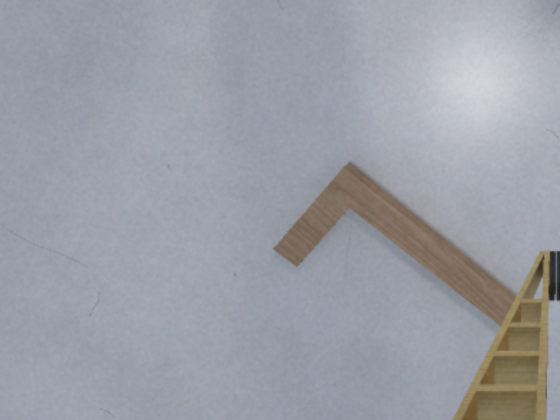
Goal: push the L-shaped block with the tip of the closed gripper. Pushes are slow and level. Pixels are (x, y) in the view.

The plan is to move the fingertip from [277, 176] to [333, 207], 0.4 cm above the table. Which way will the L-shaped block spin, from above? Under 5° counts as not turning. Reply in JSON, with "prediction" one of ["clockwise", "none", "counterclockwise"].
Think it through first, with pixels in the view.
In the view, it goes mostly right.
The center of mass is at [397, 241].
The push's line passes through the center of mass.
Pushing right, through the center of mass, slides it with almost no turn.
Answer: {"prediction": "none"}
